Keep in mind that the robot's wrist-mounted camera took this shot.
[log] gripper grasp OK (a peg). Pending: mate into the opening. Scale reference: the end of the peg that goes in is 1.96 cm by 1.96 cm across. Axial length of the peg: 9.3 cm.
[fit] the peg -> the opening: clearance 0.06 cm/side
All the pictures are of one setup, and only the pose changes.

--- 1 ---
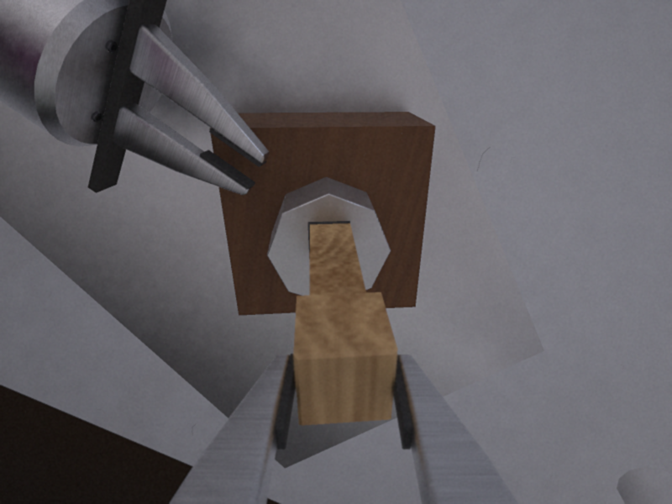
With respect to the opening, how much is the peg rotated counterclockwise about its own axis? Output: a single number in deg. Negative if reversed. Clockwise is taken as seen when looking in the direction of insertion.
0.0

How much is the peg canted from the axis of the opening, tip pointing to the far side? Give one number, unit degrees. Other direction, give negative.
-0.5

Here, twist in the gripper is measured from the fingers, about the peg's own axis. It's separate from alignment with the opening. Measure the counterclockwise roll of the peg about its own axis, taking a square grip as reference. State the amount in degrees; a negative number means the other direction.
-0.2
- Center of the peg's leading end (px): (330, 242)
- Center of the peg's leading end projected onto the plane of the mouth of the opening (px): (330, 240)
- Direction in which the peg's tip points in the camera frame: [-0.08, -0.47, 0.88]

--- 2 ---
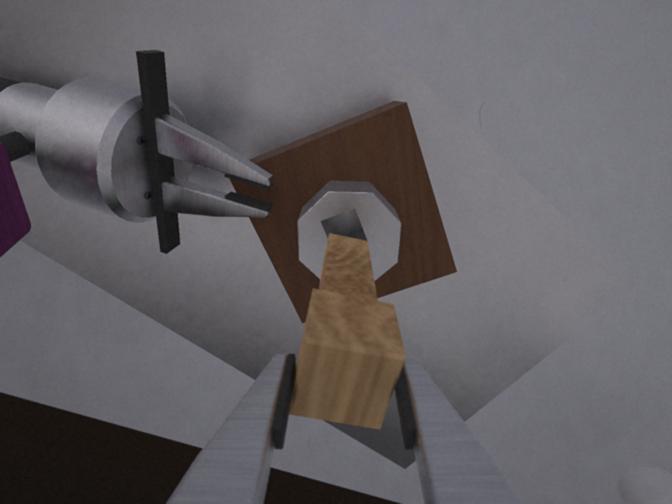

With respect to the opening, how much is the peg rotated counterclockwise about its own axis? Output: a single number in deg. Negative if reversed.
-33.5

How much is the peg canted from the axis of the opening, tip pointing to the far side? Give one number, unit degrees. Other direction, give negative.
0.0

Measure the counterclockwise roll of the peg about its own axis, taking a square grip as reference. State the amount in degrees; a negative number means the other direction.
-12.4
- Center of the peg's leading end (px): (344, 254)
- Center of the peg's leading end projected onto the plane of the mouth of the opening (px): (344, 236)
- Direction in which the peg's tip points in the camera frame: [0.00, -0.39, 0.92]

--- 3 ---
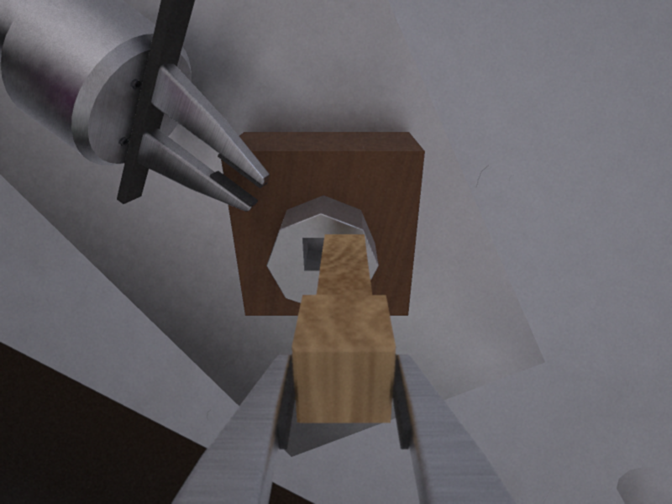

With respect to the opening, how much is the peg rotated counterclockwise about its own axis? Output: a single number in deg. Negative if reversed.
0.0

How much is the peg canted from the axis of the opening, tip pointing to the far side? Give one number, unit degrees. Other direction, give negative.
4.3

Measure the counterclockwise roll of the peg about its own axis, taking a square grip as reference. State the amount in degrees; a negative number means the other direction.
0.0
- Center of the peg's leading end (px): (344, 252)
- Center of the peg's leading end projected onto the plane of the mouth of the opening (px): (344, 238)
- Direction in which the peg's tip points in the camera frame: [0.00, -0.40, 0.92]

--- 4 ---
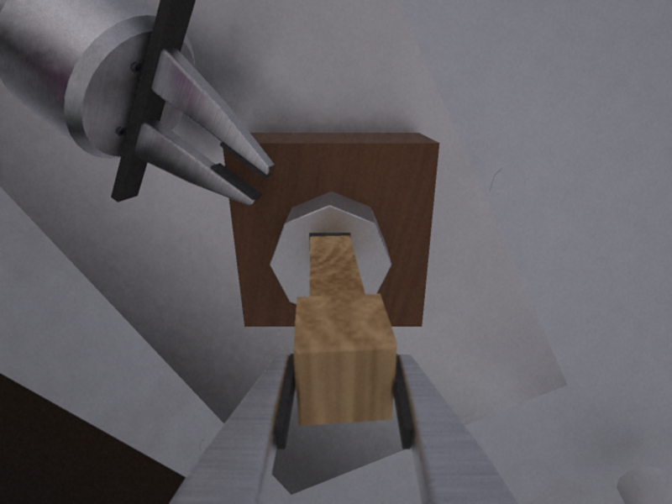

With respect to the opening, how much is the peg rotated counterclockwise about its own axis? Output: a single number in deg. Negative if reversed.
0.0

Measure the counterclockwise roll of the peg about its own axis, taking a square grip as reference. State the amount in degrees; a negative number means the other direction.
0.0
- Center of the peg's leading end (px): (330, 254)
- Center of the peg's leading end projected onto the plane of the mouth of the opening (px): (330, 252)
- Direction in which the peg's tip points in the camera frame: [-0.08, -0.39, 0.92]
